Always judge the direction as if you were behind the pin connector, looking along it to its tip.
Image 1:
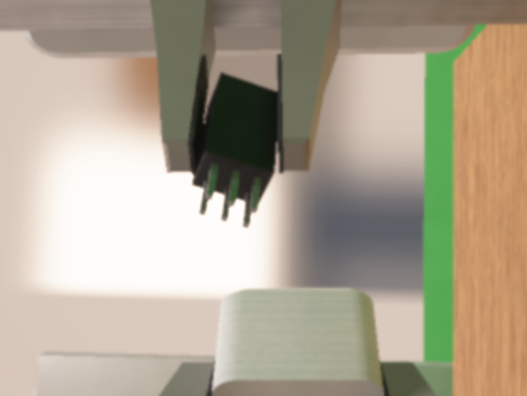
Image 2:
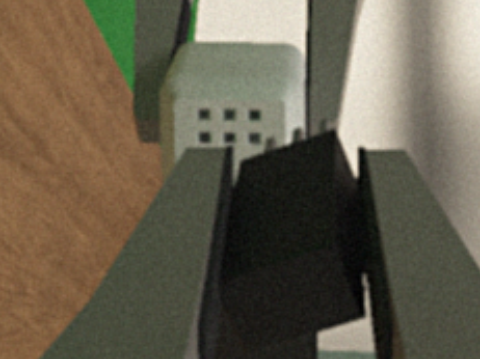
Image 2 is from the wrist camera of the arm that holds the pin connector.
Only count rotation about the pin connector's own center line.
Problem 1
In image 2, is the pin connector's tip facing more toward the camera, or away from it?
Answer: away

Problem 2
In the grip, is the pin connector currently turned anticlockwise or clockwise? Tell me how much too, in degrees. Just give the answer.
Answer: anticlockwise, 22°
